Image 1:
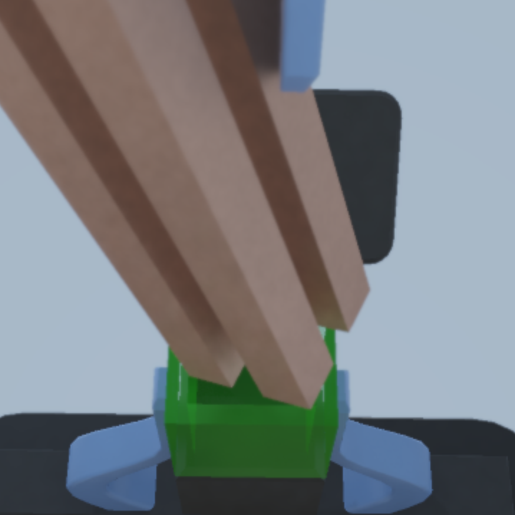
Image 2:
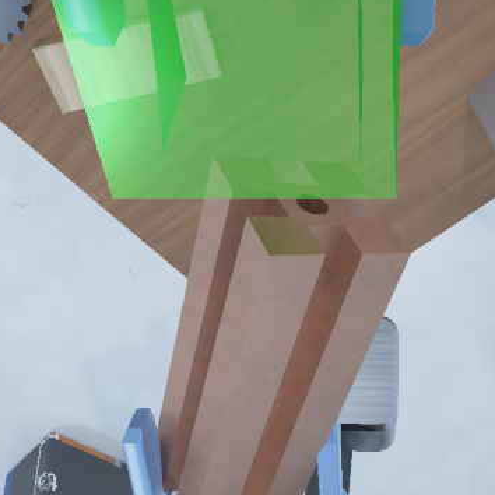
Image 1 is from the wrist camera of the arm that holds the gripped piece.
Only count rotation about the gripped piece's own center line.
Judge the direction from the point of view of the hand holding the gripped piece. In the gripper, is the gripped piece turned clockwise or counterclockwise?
Clockwise
